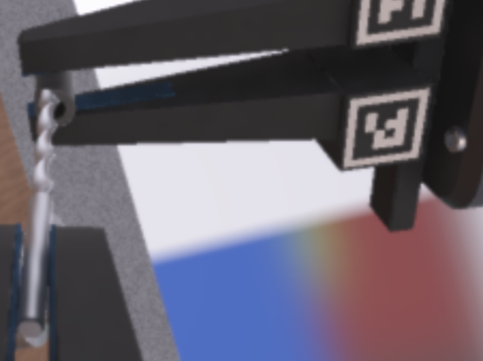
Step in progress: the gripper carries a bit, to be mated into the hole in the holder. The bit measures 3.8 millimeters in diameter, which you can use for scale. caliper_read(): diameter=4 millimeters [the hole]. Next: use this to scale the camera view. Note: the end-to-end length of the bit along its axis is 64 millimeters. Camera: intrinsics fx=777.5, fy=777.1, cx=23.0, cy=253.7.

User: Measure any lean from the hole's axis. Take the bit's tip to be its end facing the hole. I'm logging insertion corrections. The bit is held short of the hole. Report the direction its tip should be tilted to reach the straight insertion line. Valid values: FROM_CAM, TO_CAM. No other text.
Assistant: FROM_CAM
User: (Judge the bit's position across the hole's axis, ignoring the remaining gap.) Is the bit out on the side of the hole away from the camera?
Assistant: No
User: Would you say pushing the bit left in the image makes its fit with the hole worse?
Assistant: Yes
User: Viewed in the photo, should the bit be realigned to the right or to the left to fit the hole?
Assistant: Right
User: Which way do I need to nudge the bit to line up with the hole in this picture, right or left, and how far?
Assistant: Right, 1 mm
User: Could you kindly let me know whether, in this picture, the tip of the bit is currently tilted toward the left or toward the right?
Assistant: The tip is tilted toward the right.
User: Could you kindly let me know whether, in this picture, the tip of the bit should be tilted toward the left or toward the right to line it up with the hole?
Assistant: The tip should be tilted toward the left.
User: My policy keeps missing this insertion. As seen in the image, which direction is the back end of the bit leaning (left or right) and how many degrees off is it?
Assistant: Left, 2 degrees
